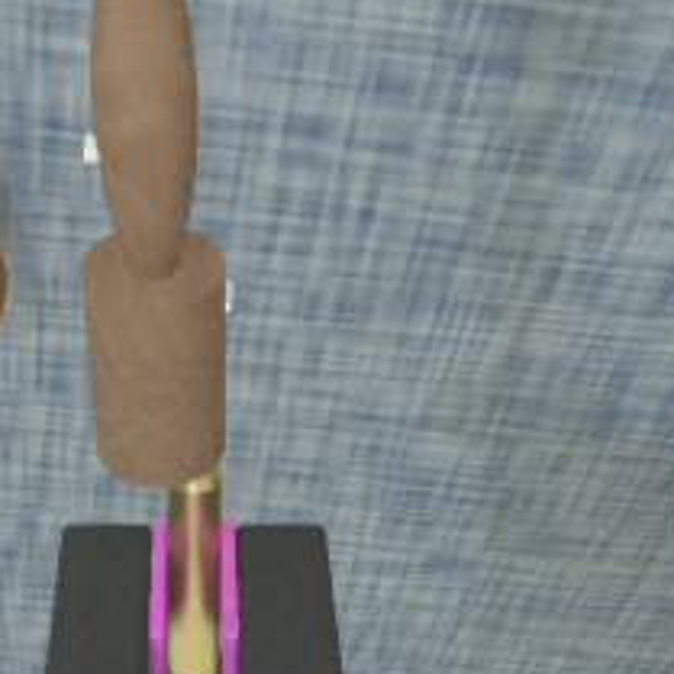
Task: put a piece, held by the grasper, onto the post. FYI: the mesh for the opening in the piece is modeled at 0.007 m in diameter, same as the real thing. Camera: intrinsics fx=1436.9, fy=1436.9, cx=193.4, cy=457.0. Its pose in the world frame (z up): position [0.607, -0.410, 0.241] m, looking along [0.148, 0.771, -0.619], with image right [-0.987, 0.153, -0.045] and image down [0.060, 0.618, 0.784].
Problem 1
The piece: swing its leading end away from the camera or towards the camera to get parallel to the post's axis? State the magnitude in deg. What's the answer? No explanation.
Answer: 3° towards

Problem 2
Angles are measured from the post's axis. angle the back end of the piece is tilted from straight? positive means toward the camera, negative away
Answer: +3°

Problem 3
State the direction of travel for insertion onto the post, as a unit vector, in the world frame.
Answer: [0.14, 0.97, 0.18]

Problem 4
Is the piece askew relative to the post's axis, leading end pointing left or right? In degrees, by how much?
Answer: 1° right

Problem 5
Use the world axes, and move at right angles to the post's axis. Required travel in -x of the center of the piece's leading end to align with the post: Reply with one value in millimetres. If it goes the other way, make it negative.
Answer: 3.3

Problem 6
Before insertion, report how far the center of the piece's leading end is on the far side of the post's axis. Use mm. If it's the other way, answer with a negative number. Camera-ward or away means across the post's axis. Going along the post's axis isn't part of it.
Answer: -2.7

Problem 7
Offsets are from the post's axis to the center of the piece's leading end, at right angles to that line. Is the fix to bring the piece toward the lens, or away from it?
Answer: Away from the lens, 2.7 mm.

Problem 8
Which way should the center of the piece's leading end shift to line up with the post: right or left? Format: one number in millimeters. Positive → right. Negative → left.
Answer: 3.6

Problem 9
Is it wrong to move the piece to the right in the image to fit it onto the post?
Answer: No

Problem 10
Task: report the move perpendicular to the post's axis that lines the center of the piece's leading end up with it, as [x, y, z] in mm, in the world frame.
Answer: [-3.3, 1.0, -2.9]

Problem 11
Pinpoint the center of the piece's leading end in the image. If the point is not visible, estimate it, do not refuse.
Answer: (161, 444)

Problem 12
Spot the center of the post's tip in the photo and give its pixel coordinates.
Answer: (193, 465)

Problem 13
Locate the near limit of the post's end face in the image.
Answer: (194, 477)

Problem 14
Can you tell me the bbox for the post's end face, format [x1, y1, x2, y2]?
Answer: [176, 453, 211, 476]

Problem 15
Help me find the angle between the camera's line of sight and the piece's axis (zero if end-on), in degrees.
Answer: 47

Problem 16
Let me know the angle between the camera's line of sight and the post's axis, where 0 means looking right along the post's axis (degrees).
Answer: 49

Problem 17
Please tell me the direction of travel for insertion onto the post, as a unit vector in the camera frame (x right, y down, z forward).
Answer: [0.00, 0.75, 0.66]

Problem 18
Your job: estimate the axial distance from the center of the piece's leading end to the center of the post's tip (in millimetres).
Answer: 5.5

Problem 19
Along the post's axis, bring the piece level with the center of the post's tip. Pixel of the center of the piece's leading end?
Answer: (161, 481)

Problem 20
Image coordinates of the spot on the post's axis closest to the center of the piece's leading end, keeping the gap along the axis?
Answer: (193, 427)

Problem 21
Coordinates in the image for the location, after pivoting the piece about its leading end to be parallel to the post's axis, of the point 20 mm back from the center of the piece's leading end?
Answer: (158, 292)
